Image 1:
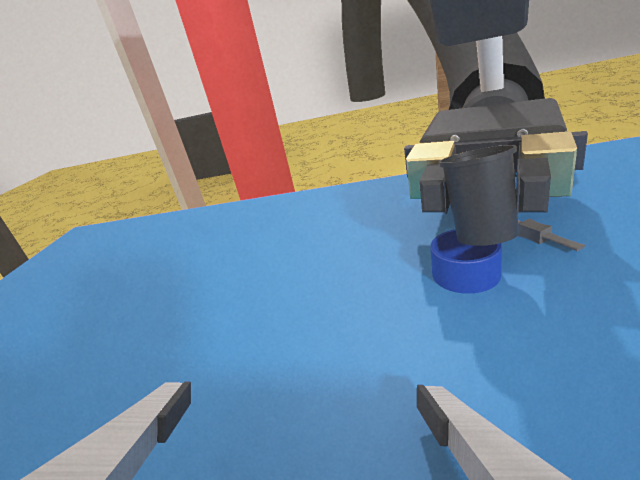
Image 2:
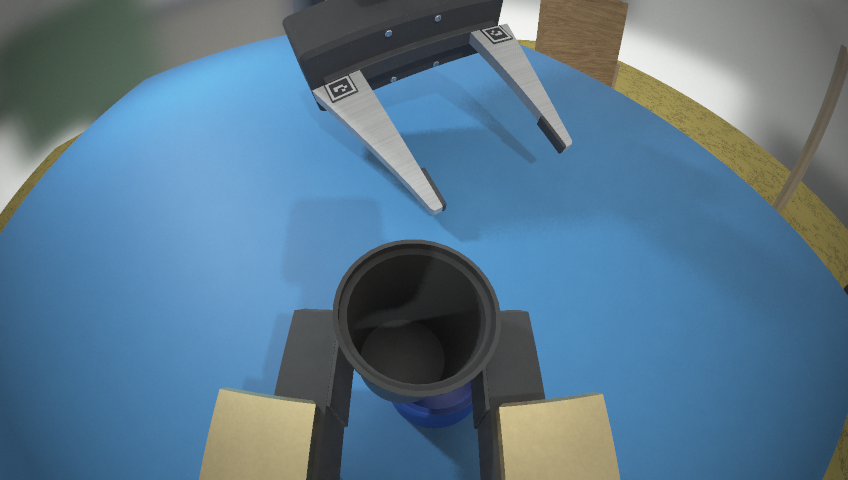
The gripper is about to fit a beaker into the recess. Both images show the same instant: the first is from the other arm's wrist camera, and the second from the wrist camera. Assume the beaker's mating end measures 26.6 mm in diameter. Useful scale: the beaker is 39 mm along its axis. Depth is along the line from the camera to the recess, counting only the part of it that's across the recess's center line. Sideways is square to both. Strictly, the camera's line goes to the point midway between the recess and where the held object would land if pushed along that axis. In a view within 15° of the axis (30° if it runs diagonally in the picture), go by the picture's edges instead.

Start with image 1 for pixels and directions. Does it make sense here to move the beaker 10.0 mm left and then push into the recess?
Not yet. Tilt the beaker's rear end 7 deg right and 11 deg closer to the camera, pivoting on its bottom. Then make that move, and guide it straight in.
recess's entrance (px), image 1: x=464, y=244
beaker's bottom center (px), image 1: x=487, y=235
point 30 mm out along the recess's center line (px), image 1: x=463, y=188
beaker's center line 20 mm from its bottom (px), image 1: x=481, y=195
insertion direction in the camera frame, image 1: [0.21, 0.86, 0.46]
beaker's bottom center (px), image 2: x=402, y=359
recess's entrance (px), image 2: x=436, y=364
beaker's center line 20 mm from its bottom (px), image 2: x=409, y=340
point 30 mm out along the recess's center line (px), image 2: x=440, y=313
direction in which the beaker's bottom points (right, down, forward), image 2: [-0.14, 0.56, 0.82]
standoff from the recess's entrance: 5.0 mm
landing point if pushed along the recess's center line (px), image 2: x=403, y=365
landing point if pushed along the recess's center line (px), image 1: x=487, y=244
